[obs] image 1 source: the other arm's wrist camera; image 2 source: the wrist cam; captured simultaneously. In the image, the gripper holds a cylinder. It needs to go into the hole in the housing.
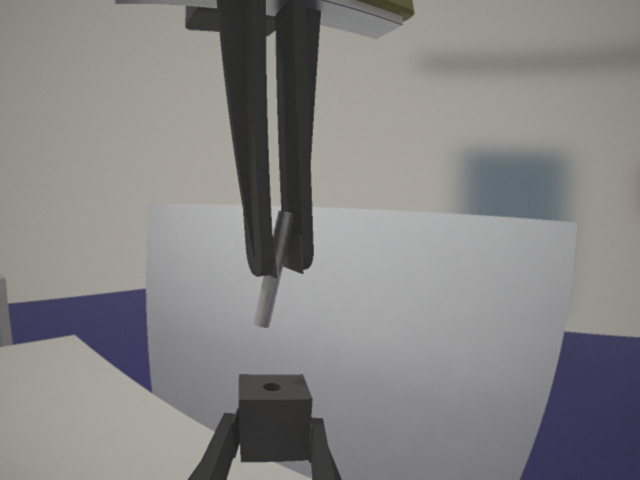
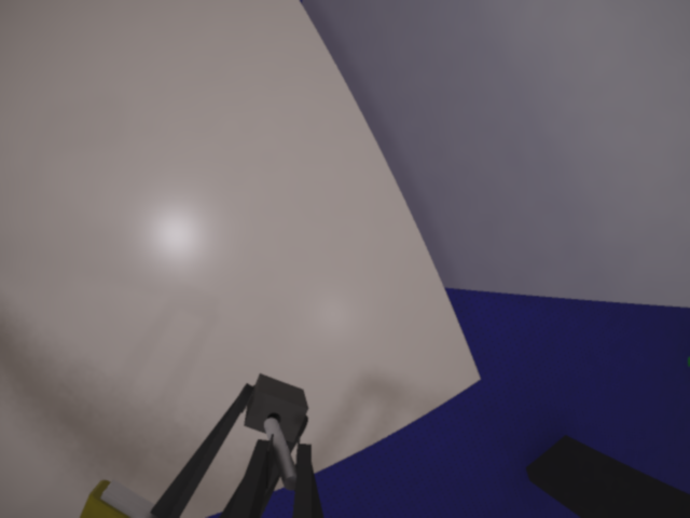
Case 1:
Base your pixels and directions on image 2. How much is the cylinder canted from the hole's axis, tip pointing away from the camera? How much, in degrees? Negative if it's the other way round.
-4
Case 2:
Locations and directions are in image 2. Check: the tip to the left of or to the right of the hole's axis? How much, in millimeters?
Left, 1.6 mm
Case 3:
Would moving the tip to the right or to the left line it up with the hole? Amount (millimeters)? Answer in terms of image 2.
Right, 1.6 mm
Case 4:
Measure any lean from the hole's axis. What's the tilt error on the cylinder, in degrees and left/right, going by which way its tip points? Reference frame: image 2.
9° left
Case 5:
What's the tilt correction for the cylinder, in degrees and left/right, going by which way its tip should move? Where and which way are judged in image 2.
9° right
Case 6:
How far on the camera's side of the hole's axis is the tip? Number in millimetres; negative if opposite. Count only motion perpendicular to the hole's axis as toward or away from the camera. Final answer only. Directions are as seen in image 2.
8.1
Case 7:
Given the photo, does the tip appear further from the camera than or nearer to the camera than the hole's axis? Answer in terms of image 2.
Nearer
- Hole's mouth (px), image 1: (271, 387)
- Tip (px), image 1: (261, 324)
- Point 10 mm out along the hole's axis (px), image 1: (272, 365)
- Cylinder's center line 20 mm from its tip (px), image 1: (271, 278)
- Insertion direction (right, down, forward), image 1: [-0.06, 1.00, 0.06]
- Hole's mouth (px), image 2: (274, 418)
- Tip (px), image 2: (271, 424)
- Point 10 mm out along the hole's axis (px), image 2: (274, 426)
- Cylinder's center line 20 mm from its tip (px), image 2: (278, 446)
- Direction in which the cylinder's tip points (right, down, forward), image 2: [-0.32, -0.06, 0.94]
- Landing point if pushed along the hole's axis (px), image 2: (270, 405)
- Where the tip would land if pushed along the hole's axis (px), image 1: (260, 379)
